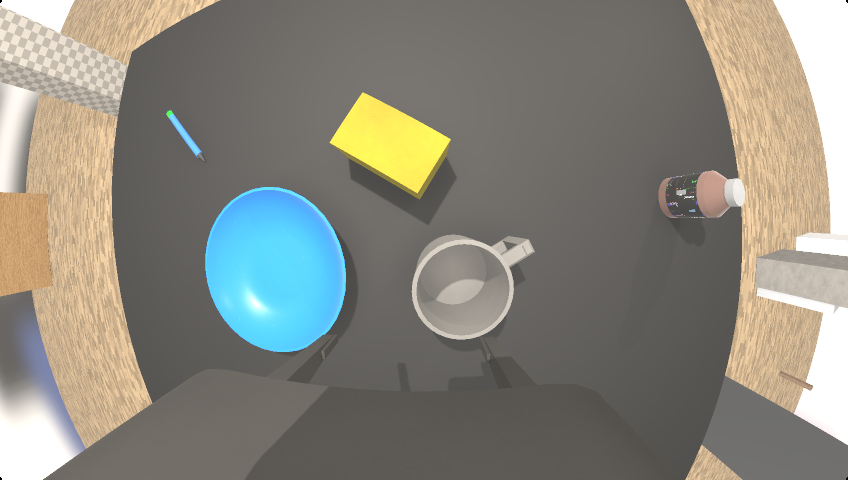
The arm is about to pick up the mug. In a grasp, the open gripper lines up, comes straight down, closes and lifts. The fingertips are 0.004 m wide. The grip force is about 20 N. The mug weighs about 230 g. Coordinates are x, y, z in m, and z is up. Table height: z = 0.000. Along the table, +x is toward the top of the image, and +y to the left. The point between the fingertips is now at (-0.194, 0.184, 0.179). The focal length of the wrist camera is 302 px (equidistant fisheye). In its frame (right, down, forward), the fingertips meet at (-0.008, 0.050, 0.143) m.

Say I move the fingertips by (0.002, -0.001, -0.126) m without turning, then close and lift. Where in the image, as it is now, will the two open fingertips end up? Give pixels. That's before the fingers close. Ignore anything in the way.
(379, 285) and (457, 285)

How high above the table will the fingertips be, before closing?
0.053 m

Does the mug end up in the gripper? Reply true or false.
true
